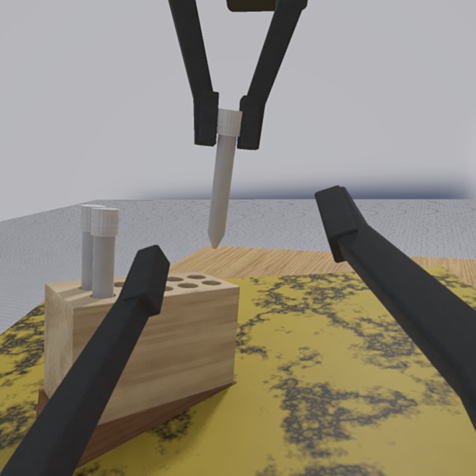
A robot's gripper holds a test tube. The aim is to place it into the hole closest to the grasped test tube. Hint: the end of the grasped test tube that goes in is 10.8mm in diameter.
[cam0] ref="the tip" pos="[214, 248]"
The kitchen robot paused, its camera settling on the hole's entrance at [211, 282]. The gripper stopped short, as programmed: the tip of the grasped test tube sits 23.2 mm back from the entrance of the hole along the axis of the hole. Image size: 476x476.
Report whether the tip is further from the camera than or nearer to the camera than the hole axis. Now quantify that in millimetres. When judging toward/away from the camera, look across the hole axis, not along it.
Can't tell exactly from this view: probably between 13.0 mm nearer and 1.0 mm nearer. A closer look or another angle would help.

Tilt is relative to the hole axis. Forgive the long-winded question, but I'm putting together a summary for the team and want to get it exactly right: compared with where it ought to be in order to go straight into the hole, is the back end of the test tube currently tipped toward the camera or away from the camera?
Toward

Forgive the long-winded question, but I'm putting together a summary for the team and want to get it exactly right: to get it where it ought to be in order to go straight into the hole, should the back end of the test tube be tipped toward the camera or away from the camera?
Away

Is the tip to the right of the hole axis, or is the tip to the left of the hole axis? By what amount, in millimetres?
right, 0.5 mm

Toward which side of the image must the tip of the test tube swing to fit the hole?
Right

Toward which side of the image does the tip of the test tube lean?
Left
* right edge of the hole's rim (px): [221, 283]
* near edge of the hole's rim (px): [211, 285]
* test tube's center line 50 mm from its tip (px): [223, 168]
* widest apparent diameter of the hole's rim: 20 px
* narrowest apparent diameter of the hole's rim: 5 px
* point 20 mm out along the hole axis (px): [213, 252]
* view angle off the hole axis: 76.3°
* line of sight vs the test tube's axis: 70.2°
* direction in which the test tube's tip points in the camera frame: [-0.13, 0.94, 0.31]
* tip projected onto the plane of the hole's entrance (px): [212, 284]
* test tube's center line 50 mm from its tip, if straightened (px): [219, 167]
